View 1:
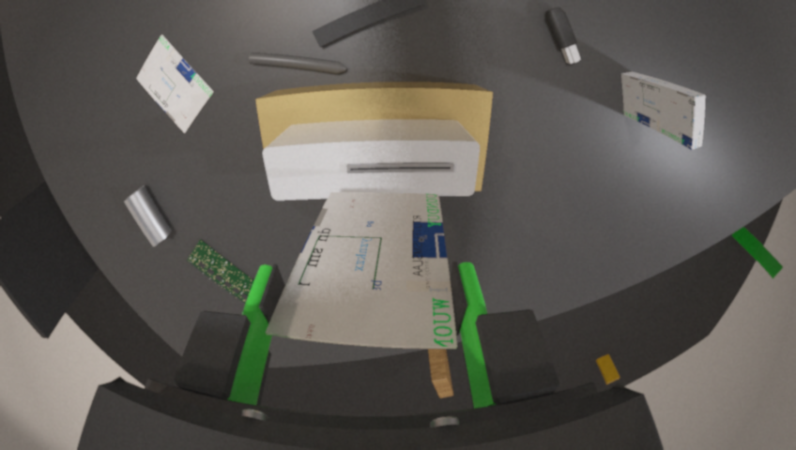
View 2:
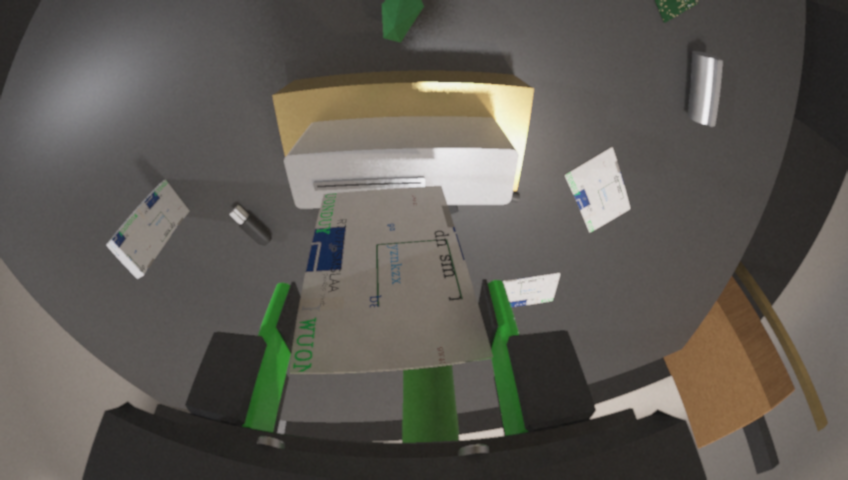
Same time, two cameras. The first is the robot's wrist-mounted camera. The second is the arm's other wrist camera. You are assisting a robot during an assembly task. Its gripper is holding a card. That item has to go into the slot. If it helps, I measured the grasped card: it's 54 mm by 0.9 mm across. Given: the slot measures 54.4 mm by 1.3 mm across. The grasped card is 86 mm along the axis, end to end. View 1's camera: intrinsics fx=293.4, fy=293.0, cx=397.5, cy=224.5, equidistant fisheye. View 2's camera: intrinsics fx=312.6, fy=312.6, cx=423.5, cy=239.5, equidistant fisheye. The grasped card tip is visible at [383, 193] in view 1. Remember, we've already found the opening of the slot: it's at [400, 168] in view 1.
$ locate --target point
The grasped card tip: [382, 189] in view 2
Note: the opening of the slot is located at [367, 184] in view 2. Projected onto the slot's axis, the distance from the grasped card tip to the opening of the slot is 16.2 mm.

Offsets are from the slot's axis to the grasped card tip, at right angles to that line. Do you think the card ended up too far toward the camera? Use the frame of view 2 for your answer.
Yes

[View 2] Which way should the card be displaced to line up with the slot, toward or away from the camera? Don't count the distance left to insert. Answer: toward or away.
away

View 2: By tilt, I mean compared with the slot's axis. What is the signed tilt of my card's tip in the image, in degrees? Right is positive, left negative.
-5°

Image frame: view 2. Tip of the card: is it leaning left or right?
Left.

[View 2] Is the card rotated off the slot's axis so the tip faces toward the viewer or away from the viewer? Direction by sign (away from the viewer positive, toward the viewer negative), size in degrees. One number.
+1

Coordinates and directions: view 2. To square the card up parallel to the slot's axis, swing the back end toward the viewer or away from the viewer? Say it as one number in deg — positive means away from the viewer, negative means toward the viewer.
+1

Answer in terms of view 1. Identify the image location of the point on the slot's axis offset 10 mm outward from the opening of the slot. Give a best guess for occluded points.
[401, 175]

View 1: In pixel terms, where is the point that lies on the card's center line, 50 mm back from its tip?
[371, 259]

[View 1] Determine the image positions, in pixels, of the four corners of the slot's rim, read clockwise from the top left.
[352, 168], [448, 166], [448, 169], [352, 170]

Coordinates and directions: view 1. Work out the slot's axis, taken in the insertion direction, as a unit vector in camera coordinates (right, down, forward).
[-0.03, -0.56, 0.83]

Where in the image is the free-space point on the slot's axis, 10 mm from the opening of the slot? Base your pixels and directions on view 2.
[365, 194]

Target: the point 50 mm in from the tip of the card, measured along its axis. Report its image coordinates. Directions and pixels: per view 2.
[384, 269]

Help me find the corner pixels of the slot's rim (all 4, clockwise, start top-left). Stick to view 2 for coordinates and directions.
[318, 185], [419, 181], [419, 184], [319, 187]

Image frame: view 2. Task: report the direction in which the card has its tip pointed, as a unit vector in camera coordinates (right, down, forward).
[-0.12, -0.65, 0.75]

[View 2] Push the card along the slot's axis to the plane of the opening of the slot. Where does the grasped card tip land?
[384, 172]

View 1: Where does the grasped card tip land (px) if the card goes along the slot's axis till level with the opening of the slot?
[384, 179]
